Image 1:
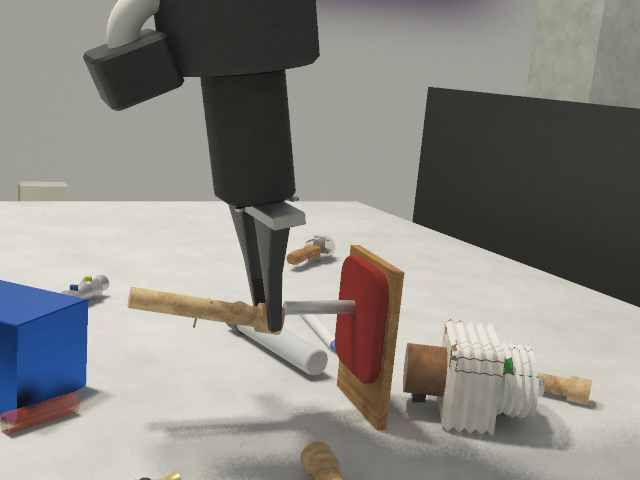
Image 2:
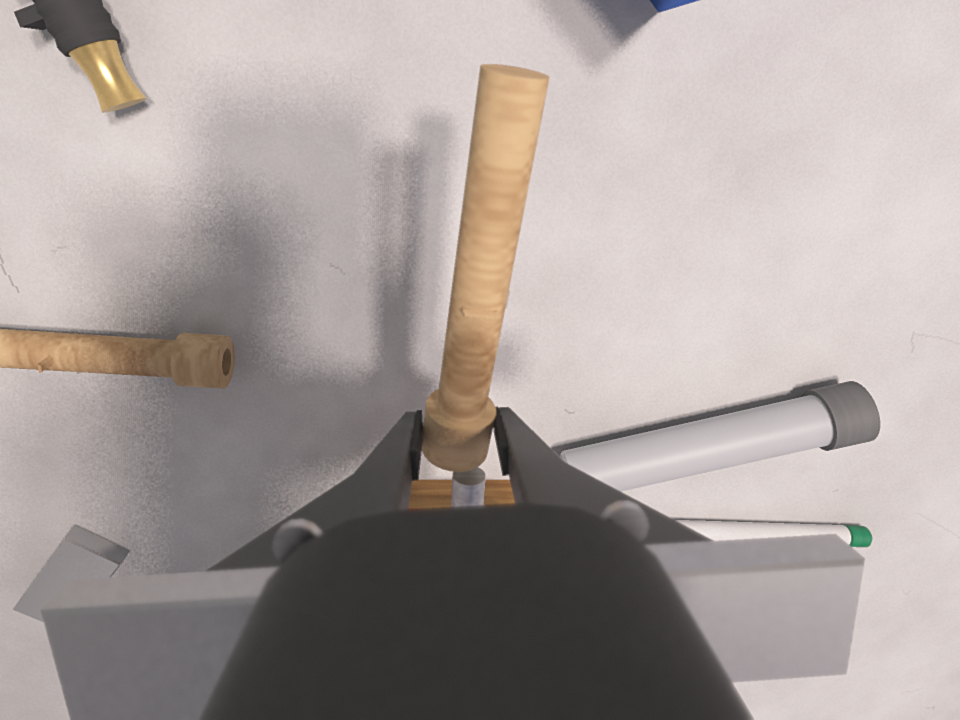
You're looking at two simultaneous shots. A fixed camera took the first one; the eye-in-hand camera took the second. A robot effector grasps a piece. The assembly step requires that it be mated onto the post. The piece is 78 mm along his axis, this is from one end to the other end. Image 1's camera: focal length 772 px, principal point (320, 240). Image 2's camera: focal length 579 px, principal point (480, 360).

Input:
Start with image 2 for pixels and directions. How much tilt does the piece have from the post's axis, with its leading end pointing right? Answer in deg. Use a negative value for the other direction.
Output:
-5
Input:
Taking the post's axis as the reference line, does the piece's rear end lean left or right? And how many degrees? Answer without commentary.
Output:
right, 5 degrees
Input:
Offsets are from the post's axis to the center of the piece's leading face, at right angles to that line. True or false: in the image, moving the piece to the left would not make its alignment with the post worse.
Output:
False
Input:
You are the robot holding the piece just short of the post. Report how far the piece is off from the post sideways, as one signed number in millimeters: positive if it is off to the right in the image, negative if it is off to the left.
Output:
-3.6 mm
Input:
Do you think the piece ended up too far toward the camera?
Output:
No
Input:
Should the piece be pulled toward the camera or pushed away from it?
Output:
pulled
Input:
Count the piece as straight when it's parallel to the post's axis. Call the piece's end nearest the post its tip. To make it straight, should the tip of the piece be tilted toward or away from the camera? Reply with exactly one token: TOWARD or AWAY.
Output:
TOWARD
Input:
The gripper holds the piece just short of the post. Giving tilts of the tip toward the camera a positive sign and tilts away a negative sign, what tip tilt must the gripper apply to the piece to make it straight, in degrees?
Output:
+9°
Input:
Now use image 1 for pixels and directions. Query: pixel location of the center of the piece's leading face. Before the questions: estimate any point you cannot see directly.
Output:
(280, 320)
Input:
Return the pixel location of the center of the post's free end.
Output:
(285, 308)
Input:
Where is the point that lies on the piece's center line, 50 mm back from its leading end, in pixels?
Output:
(185, 306)
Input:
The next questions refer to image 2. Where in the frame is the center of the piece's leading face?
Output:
(454, 448)
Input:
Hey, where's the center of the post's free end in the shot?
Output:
(469, 475)
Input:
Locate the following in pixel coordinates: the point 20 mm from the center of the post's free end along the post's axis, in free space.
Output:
(473, 395)
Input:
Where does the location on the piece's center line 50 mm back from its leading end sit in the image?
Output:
(487, 243)
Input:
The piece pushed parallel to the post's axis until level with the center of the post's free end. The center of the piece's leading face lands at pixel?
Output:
(454, 459)
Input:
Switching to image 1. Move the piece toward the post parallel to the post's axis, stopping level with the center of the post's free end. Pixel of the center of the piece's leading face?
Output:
(285, 320)
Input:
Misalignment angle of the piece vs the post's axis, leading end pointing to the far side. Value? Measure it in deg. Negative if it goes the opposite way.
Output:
-1
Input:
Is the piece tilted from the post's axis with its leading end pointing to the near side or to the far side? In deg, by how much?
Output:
near side, 1 degree
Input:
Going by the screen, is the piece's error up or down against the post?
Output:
The error is down on the screen.
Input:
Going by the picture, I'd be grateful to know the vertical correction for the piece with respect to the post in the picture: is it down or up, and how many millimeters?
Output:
Up, 6.4 mm
